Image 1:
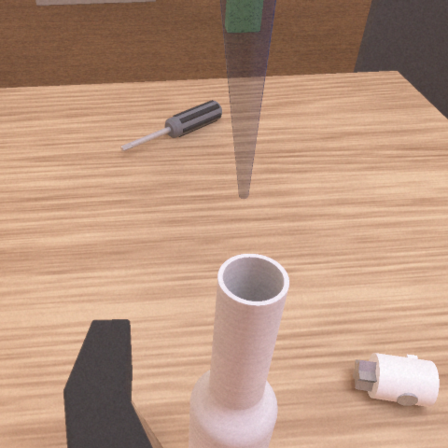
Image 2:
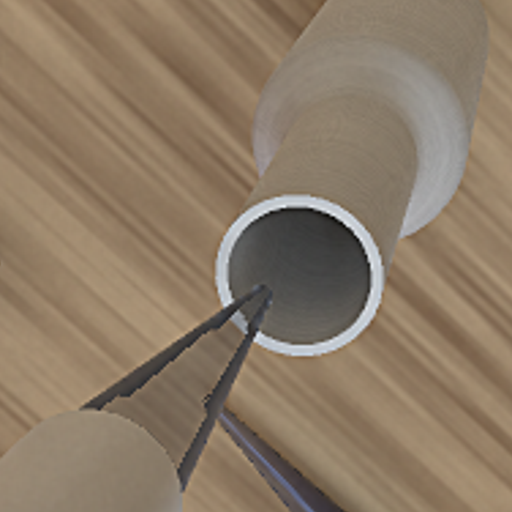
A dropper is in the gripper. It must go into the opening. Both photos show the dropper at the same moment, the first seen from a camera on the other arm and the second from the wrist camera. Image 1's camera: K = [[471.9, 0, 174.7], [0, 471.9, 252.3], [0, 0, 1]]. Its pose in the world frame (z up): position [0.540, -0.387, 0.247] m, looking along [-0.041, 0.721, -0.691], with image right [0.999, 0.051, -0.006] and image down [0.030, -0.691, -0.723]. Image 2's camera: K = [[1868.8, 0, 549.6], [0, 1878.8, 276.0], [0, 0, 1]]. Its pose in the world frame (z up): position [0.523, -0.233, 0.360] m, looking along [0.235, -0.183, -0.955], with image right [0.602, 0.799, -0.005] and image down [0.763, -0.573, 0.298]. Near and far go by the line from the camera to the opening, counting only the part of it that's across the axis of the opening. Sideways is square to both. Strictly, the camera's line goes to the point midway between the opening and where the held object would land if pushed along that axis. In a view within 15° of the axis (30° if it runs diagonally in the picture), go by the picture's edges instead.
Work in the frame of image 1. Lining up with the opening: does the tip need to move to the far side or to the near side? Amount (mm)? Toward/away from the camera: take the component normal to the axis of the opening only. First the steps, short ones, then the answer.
Image 1: tip at (243, 196), opening at (253, 278)
Image 2: tip at (261, 295), opening at (299, 276)
Let g be the gap along the axis, d the offset away from image 1's camera, and s the offset to the right in image 1
s ≈ -5.3 mm
In image 1 it looks 19.4 mm out along the axis: 0.69 g + 0.72 d + 0.02 s = 19.4
In image 2 it looks 3.4 mm out along the axis: 0.33 g - 0.76 d + 0.56 s = 3.4
Solving: g = 25.5 mm, d = 2.7 mm
=> Near side, 2.7 mm
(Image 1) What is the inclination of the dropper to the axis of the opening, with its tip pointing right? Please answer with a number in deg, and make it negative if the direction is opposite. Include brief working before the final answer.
Tip at (243, 196)
30 mm back along its center line: (246, 77)
If it were straight, that would be at (257, 75)
The difference has a component of 10.9 px left
At about 5.05 px/mm, that's 10.9 / 5.05 = 2.2 mm
Its tail end leans asin(2.2 / 30) = 4° that way, so its tip points right
=> 4
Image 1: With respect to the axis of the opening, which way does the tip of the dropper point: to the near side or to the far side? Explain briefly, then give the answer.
If it were straight, the dropper would be seen about 53° from end-on
It's seen about 51° from end-on
Its tail end leans 53 - 51 = 2° to the near side, so its tip points to the far side
=> Far side
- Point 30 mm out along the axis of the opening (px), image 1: (267, 189)
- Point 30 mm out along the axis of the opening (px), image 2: (259, 365)
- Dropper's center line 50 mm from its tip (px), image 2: (115, 469)
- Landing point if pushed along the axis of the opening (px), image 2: (295, 227)
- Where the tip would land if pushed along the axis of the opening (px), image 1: (235, 268)
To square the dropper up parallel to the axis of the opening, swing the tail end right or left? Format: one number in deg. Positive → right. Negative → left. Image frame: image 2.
5
